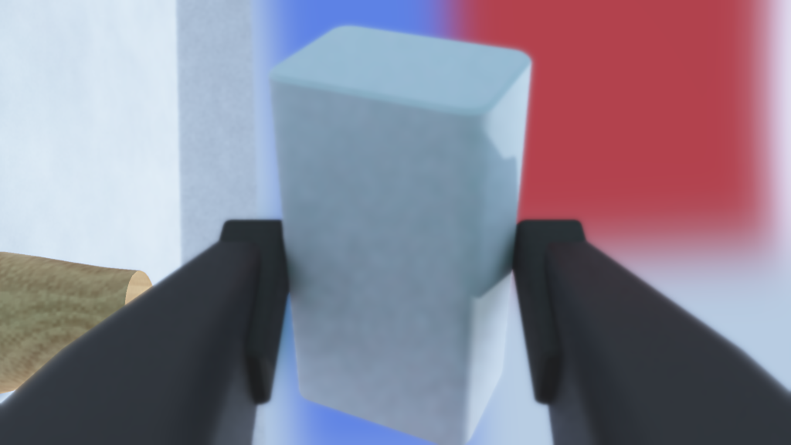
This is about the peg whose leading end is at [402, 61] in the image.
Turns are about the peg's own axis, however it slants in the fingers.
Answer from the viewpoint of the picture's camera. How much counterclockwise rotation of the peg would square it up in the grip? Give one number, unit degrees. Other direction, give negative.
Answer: 24

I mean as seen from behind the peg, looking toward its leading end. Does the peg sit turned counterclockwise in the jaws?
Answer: yes

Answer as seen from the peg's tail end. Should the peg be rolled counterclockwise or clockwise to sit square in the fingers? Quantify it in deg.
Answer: clockwise, 24 degrees

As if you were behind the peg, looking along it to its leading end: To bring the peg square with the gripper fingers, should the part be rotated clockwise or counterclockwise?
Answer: clockwise
